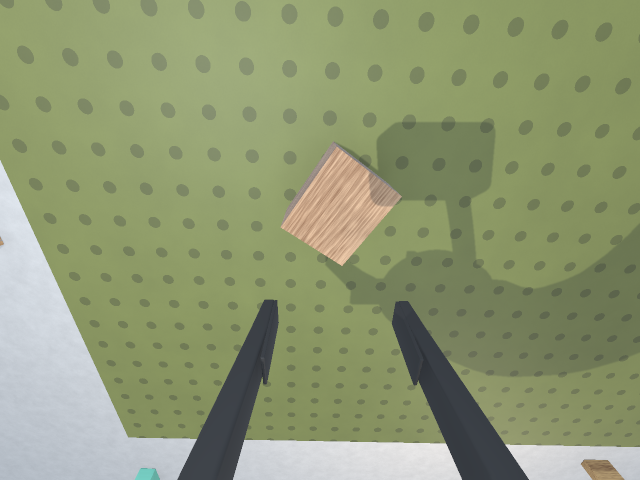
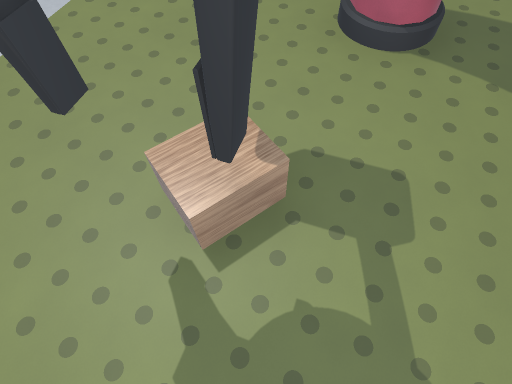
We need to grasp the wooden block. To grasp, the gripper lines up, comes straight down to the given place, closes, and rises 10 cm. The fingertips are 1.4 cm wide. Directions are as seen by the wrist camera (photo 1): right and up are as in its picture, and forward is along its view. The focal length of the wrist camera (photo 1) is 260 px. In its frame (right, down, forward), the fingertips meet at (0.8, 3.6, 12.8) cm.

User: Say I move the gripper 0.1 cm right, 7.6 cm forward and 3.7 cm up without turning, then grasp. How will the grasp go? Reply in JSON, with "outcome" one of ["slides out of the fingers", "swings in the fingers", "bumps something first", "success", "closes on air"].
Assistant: {"outcome": "slides out of the fingers"}

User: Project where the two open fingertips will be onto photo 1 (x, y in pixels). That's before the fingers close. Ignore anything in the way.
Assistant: (295, 238) and (367, 239)
